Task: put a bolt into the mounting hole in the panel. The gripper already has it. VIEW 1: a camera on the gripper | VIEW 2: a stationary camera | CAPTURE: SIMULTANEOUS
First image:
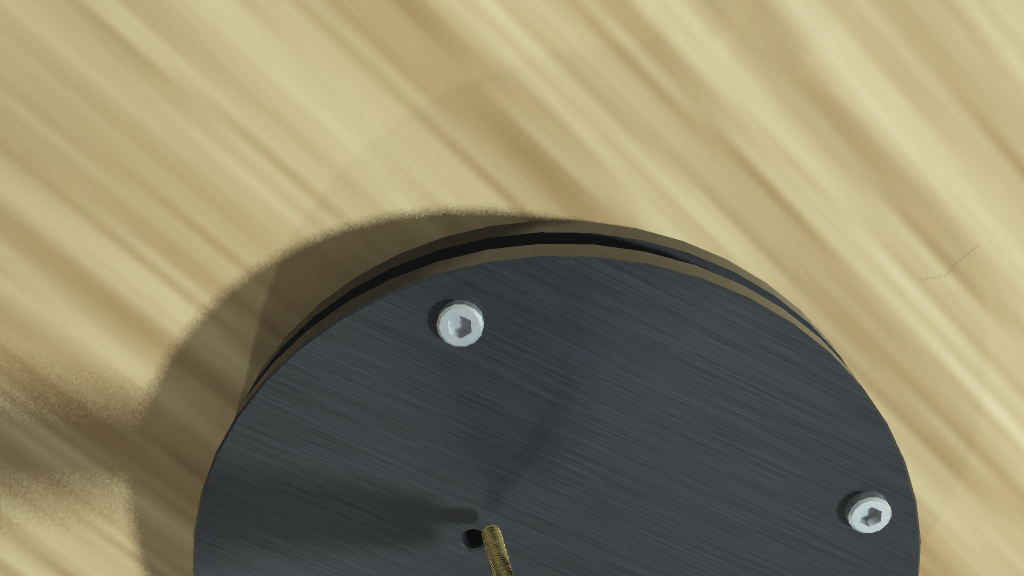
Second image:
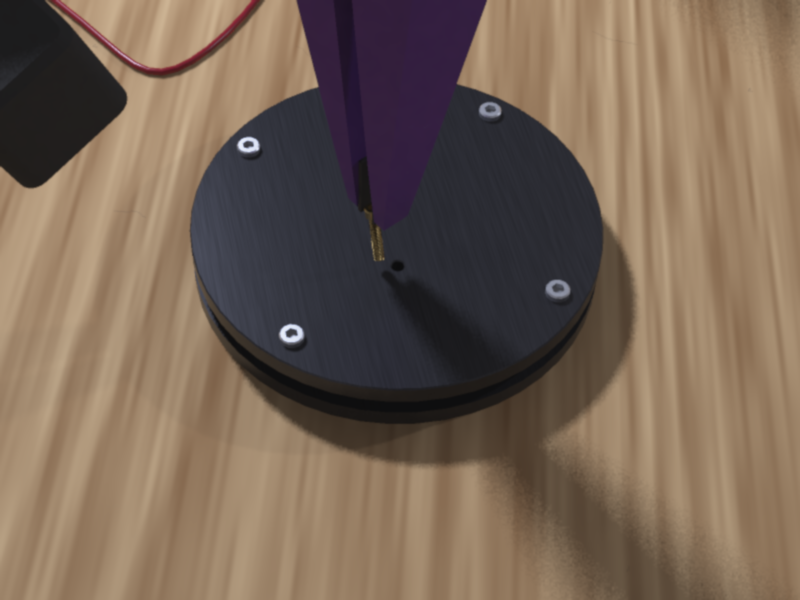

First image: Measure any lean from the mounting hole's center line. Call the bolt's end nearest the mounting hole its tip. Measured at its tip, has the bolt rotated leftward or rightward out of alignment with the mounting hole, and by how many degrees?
Leftward, 11°

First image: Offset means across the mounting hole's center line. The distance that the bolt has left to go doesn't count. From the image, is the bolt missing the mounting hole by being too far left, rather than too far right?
No

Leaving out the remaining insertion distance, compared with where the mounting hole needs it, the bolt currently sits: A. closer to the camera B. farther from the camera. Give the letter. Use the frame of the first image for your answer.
A
